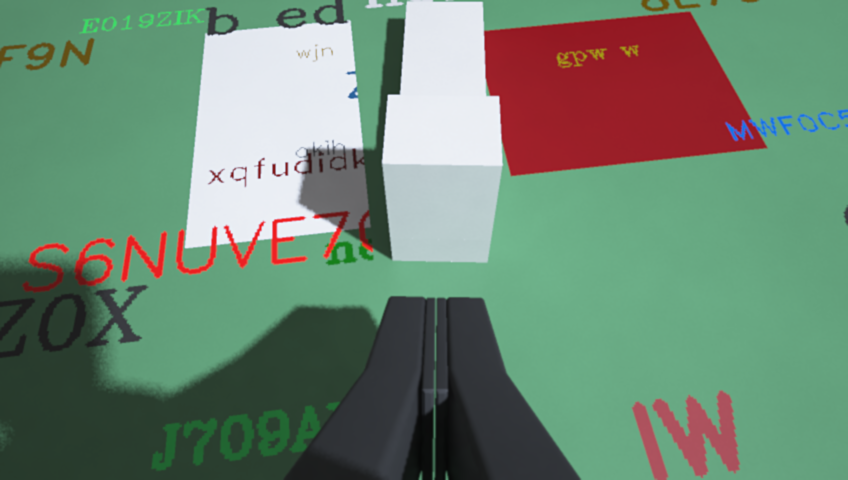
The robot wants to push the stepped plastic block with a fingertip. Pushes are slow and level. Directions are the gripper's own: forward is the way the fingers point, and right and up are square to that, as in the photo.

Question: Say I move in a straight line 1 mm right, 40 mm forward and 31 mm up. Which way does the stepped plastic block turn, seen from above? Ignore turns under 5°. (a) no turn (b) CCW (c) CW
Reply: a

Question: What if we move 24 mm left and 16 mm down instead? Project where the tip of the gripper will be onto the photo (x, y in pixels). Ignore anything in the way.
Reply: (331, 399)

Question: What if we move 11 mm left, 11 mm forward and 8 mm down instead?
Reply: (390, 348)
